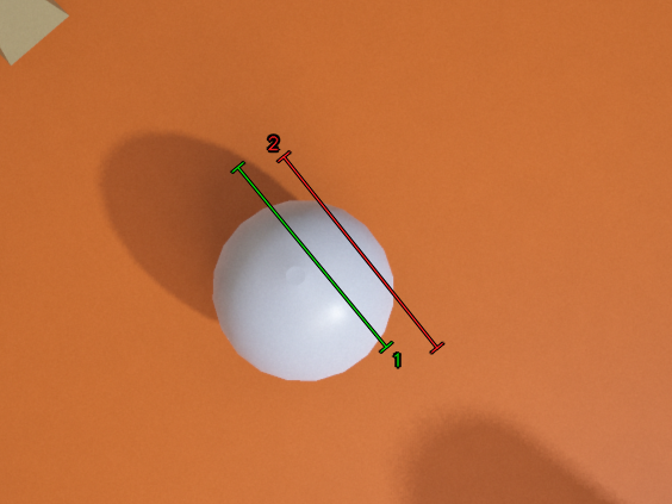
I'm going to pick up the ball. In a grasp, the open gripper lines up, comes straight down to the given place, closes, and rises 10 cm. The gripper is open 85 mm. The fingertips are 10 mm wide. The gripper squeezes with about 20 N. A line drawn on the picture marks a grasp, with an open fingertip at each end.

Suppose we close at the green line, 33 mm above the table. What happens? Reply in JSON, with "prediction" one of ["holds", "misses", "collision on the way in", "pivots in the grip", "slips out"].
{"prediction": "holds"}
